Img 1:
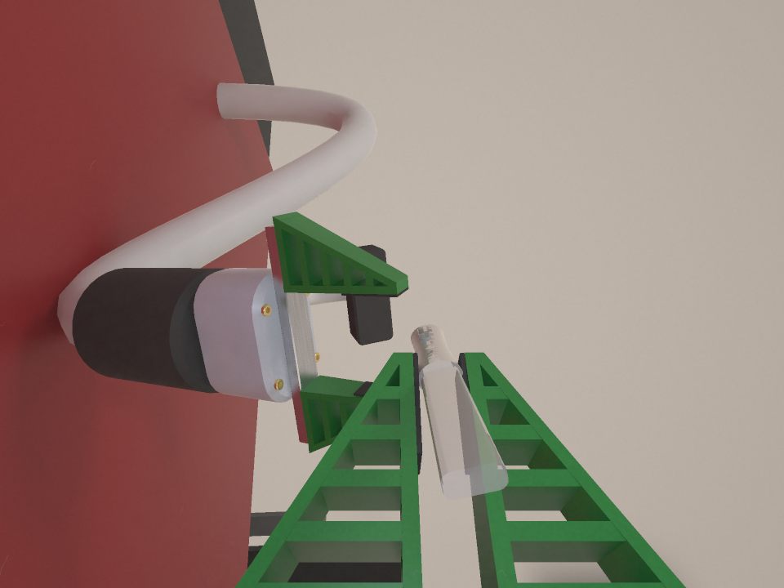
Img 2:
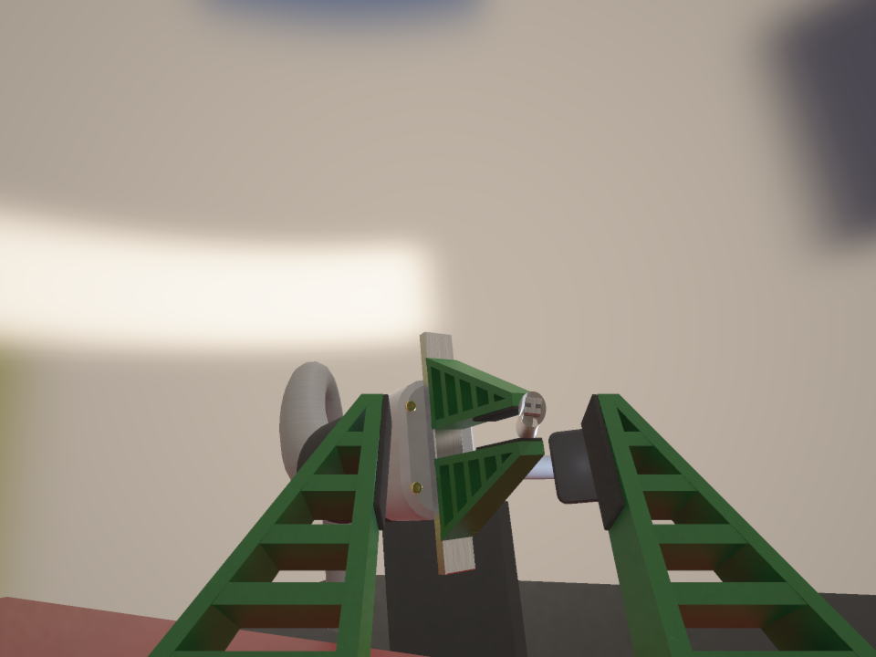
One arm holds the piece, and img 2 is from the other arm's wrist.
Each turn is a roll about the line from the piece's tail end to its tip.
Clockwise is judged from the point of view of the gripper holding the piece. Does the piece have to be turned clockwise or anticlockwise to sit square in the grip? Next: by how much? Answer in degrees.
13 deg clockwise
